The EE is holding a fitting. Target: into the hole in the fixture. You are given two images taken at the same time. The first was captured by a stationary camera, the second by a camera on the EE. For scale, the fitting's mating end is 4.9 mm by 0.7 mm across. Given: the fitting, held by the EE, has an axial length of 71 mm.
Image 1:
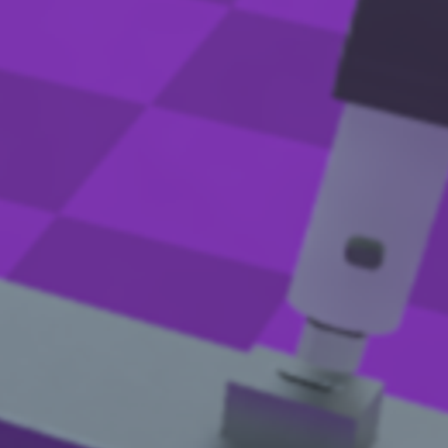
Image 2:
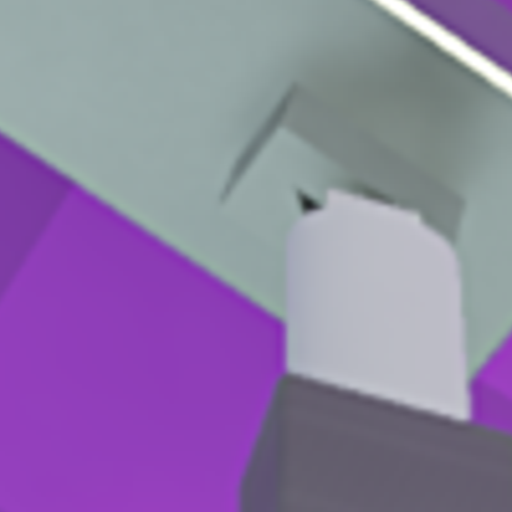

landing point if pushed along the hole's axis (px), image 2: [372, 203]
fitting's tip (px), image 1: [325, 366]
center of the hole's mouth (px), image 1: [305, 381]
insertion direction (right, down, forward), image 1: [-0.02, 0.82, 0.58]
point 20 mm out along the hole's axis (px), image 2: [281, 413]
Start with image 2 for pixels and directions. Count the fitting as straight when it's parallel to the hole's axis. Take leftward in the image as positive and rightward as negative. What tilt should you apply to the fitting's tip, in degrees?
-8°
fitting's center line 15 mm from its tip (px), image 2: [376, 358]
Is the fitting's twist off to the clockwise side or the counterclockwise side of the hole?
counterclockwise
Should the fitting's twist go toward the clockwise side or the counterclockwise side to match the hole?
clockwise
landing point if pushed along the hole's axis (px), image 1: [325, 370]
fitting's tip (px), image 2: [371, 207]
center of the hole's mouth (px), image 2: [336, 227]
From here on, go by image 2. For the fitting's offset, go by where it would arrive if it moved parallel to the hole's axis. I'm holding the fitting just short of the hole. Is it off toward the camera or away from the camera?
It's off toward the camera.
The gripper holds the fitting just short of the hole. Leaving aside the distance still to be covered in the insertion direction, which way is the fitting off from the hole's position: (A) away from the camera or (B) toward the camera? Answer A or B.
B
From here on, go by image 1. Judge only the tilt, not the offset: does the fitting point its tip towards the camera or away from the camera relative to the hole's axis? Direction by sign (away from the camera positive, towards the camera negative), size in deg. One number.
1
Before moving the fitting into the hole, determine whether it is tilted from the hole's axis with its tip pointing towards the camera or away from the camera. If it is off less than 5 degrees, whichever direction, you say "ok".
ok
